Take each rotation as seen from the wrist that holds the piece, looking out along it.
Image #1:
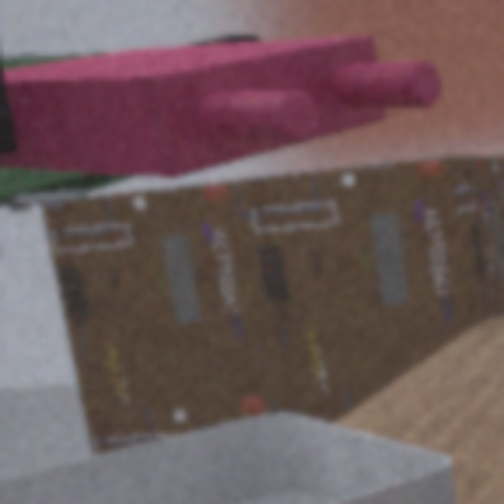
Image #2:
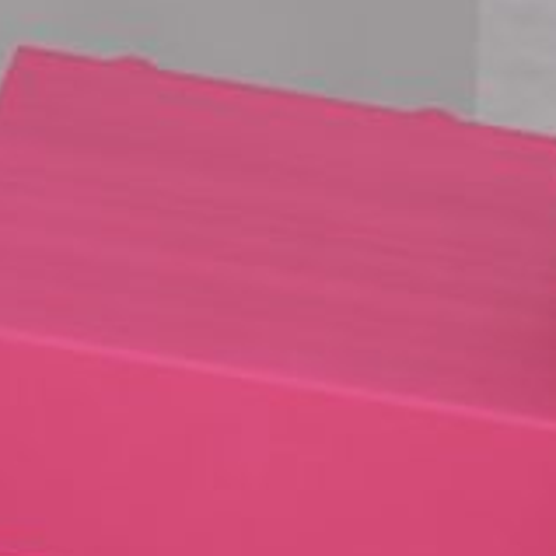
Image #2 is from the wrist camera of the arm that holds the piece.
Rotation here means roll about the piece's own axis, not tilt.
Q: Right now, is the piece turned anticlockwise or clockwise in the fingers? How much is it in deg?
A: 9.8 degrees clockwise
